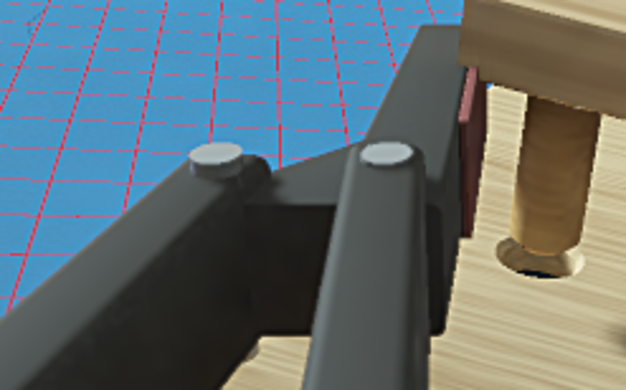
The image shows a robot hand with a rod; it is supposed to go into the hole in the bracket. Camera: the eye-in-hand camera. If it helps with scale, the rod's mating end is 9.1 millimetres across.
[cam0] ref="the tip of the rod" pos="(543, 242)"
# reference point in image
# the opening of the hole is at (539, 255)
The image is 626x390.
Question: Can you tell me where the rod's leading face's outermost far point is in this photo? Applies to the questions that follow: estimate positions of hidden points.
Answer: (545, 228)
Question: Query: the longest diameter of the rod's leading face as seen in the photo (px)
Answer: 47
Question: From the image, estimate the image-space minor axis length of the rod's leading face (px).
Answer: 27
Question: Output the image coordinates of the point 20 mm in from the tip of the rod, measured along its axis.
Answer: (565, 103)
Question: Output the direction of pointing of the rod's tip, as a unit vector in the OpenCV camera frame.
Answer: [-0.14, 0.89, 0.44]
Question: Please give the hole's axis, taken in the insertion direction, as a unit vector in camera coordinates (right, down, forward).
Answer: [-0.14, 0.94, 0.32]
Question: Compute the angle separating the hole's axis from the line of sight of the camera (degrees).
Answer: 62
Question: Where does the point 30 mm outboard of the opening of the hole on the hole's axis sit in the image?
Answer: (570, 45)
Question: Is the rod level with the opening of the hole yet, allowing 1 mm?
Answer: no
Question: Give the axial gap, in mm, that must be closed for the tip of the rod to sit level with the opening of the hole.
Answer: 7.0 mm
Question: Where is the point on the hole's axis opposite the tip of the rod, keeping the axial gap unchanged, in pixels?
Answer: (546, 208)
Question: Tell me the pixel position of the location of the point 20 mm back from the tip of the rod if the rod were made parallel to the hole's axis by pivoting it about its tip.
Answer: (565, 94)
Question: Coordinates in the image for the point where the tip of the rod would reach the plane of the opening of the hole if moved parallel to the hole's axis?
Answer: (536, 291)
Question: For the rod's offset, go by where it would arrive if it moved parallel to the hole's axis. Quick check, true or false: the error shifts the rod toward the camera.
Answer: True
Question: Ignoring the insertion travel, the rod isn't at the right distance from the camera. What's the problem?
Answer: It's too close to the camera.
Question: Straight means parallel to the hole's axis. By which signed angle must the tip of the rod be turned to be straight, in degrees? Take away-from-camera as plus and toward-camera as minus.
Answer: -7°
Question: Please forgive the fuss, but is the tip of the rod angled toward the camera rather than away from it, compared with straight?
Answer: No
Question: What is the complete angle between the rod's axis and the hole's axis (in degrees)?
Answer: 7
